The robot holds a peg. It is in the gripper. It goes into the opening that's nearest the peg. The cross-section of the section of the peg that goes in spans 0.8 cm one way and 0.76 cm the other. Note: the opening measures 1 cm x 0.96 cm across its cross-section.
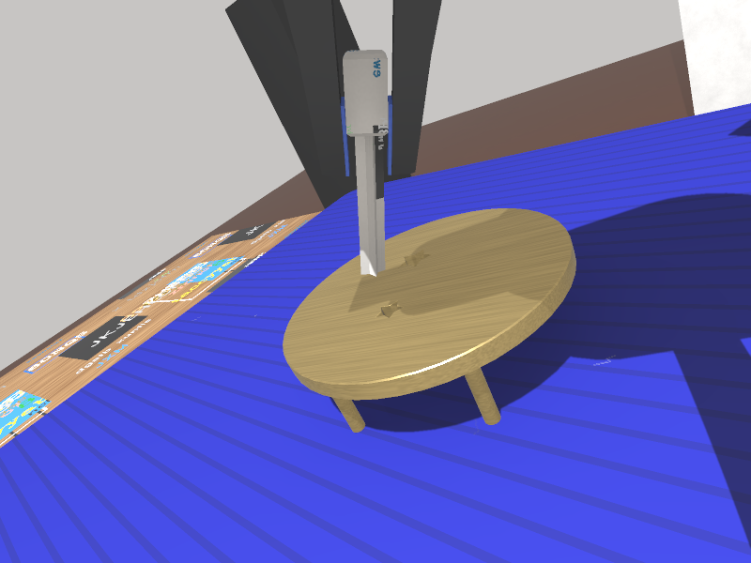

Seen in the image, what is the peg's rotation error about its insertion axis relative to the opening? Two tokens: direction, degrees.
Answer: anticlockwise 20
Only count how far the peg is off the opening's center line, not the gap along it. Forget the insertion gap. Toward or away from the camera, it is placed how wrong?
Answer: Too much toward the camera
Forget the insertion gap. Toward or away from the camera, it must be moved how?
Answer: Away from the camera
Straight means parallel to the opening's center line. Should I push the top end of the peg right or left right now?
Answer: Left
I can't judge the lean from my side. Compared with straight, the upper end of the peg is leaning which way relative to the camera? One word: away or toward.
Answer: toward
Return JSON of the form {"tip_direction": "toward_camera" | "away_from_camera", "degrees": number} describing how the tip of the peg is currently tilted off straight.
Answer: {"tip_direction": "away_from_camera", "degrees": 11}
